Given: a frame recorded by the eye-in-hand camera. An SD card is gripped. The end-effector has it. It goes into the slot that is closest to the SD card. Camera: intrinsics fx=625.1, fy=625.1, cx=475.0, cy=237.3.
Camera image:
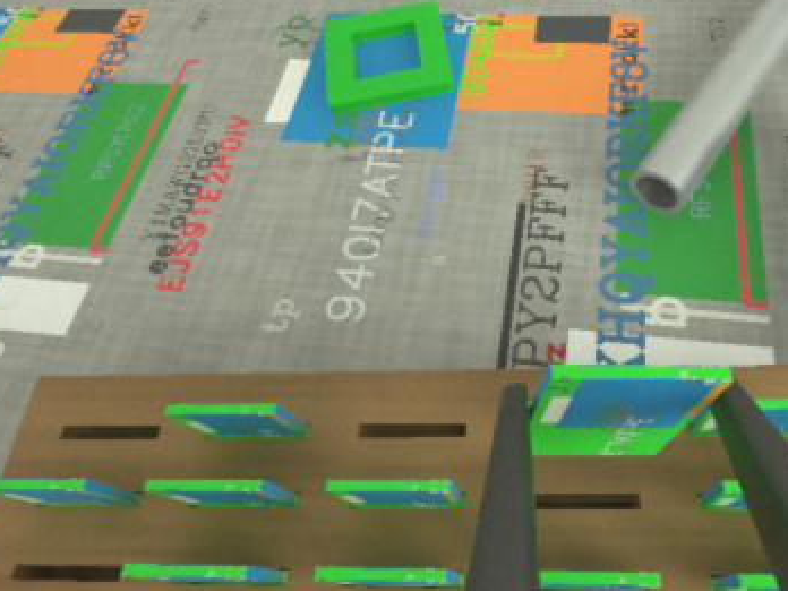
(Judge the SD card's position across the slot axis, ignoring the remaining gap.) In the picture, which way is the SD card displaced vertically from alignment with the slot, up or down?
Up

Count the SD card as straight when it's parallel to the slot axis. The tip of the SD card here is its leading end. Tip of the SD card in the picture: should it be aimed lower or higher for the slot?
higher

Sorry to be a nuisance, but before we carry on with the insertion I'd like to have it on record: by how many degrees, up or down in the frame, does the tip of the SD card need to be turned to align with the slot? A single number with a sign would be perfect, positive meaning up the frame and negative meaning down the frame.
+5.1°

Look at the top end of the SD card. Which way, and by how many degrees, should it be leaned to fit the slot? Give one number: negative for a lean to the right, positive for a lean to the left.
+11.2°

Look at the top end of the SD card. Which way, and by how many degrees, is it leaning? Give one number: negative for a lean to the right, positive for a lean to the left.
-11.2°

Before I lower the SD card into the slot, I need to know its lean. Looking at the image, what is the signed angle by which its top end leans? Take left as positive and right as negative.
-11.2°

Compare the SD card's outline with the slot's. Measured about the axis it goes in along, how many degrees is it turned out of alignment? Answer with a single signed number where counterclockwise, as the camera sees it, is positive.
+2.8 degrees

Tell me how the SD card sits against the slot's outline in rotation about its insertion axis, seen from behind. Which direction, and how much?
Counterclockwise, 2.8 degrees

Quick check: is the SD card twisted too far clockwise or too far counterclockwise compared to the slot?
counterclockwise
